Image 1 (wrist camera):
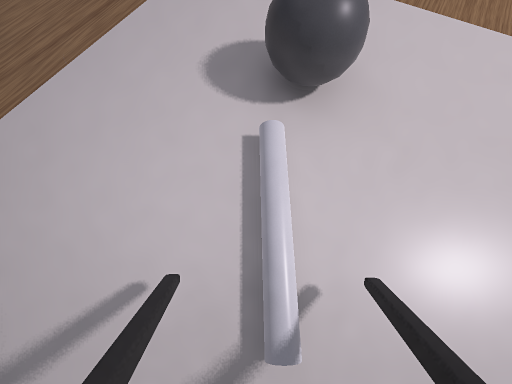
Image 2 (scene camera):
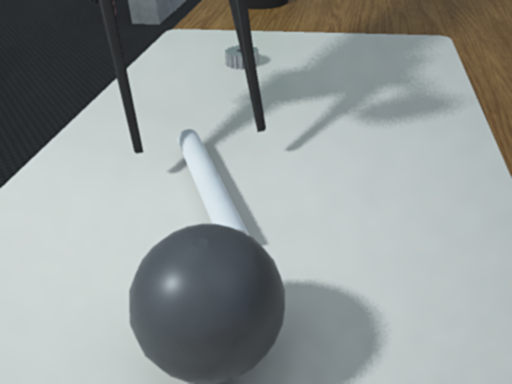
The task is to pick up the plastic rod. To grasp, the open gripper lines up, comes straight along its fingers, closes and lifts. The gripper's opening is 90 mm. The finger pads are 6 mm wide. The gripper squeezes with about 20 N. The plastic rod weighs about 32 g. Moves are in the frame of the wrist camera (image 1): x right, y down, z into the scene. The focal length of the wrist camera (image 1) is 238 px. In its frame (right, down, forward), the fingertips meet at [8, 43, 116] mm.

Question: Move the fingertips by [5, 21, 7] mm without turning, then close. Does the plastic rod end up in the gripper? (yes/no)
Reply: yes
